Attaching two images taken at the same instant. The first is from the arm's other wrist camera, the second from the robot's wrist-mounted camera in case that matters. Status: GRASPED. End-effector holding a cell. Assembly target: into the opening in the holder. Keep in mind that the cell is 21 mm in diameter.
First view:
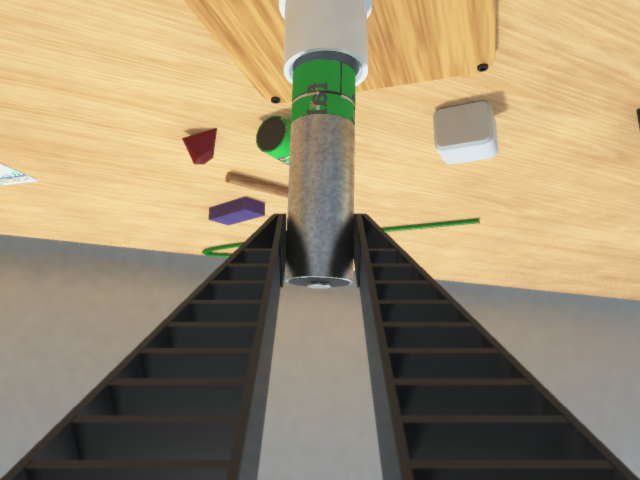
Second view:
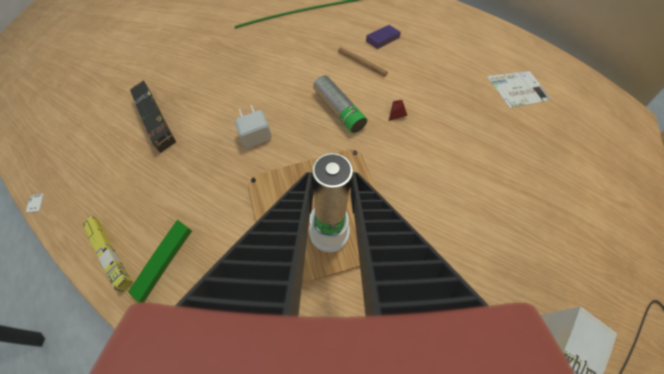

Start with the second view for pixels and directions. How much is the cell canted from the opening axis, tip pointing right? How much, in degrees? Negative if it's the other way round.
-2

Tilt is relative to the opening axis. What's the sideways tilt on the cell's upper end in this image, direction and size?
Right, 2°
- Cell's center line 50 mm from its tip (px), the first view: (320, 219)
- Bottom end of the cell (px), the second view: (329, 220)
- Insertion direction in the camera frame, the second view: [0.00, 0.44, 0.90]

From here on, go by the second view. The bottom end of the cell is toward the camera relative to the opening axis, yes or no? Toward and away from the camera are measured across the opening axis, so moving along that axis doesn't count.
Yes
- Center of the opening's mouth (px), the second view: (329, 219)

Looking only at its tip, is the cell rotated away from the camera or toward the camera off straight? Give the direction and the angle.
Toward the camera, 2°

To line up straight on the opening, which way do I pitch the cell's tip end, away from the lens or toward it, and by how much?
Away from the lens, 2°
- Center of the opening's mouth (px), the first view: (325, 72)
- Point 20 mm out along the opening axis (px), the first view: (326, 126)

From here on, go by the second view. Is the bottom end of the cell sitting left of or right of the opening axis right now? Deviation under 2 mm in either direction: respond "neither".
neither
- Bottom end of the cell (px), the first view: (324, 75)
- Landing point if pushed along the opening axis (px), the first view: (324, 69)
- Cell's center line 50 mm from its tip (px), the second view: (331, 187)
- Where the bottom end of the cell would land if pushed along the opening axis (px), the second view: (330, 221)
